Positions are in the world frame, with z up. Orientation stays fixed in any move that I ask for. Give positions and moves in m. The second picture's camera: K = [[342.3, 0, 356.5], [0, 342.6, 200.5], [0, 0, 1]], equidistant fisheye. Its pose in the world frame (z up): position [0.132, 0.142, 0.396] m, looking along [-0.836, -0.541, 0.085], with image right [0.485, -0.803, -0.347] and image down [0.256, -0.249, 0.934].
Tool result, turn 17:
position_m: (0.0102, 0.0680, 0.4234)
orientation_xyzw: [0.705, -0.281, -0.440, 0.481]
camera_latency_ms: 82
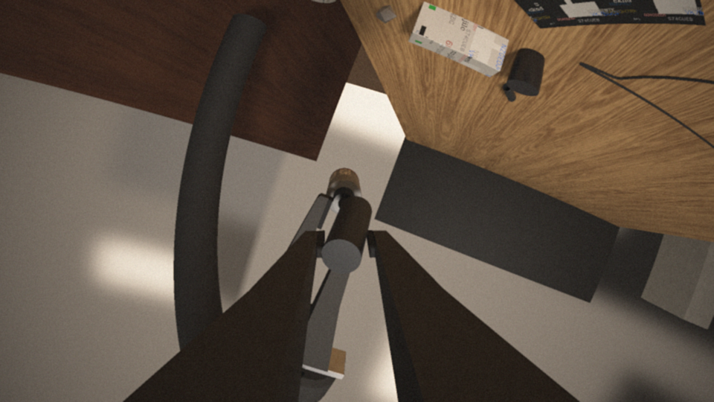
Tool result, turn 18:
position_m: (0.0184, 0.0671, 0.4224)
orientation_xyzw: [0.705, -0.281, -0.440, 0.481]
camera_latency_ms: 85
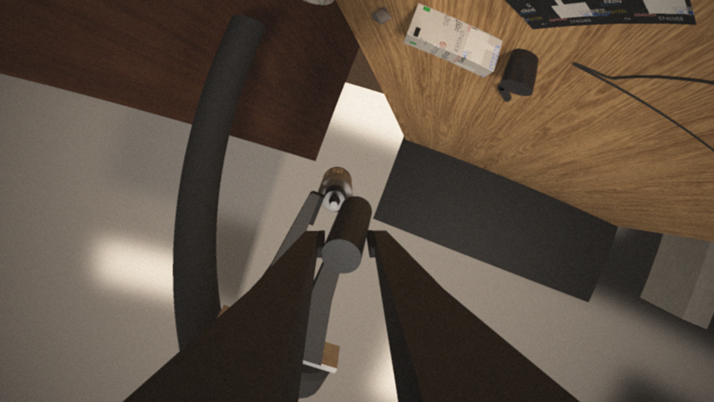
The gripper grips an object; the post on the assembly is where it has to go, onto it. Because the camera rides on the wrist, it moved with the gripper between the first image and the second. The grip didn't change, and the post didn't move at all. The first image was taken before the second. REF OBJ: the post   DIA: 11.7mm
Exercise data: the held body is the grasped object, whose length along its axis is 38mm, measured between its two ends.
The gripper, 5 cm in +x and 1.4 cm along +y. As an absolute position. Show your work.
Now at (0.0184, 0.0671, 0.4224)
Move by (0.0500, 0.0140, 0.0000)
x: 0.0184 + 0.0500 = 0.0684
y: 0.0671 + 0.0140 = 0.0811
z: 0.4224 + 0.0000 = 0.4224
=> (0.0684, 0.0811, 0.4224)
